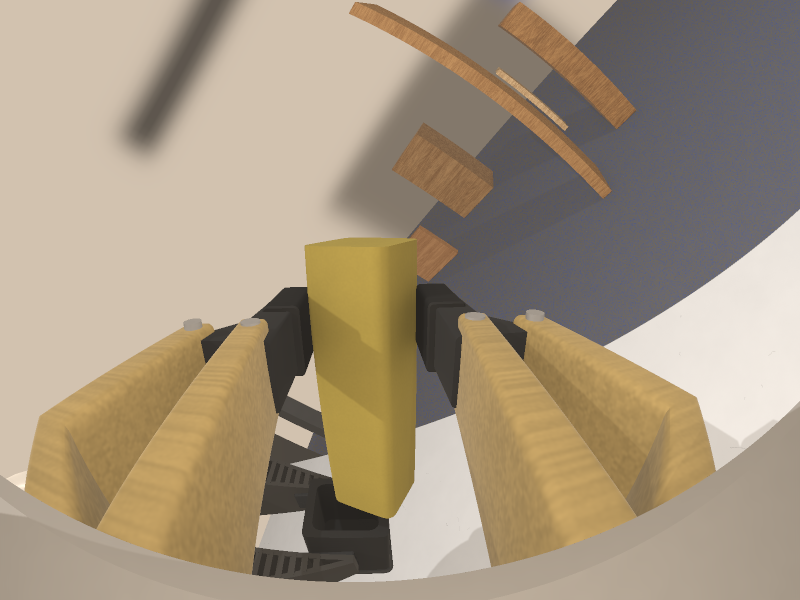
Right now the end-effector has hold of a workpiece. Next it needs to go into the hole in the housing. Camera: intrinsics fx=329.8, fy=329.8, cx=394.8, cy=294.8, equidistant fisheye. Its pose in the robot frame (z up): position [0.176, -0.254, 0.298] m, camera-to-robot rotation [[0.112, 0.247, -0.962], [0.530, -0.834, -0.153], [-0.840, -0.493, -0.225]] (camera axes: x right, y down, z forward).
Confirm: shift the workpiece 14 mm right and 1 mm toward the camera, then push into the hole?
No. That move goes the wrong way. Twist the workpiece 28 degrees counterclockwise, as seen from its rear end. Shift the workpiece 14 mm left and 1 mm toward the camera. Then push it straight in.
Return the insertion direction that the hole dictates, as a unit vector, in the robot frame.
[0.00, -0.84, -0.54]
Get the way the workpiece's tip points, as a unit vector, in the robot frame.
[0.00, -0.84, -0.55]
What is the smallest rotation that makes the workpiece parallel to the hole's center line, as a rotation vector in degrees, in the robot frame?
[-1, 0, 0]
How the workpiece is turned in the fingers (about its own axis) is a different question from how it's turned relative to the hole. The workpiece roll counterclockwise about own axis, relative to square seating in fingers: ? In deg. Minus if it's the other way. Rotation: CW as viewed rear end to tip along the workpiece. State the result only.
-28
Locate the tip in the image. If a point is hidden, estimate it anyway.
(376, 488)
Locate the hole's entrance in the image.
(345, 506)
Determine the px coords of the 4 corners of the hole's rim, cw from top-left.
(317, 483), (376, 483), (379, 529), (311, 529)
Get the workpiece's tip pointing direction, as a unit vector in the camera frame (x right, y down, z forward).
[0.02, 0.97, 0.25]
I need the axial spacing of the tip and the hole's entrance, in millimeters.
10
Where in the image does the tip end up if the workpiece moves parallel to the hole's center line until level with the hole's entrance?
(376, 501)
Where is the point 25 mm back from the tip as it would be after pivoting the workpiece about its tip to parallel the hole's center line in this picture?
(373, 448)
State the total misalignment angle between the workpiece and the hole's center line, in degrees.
1
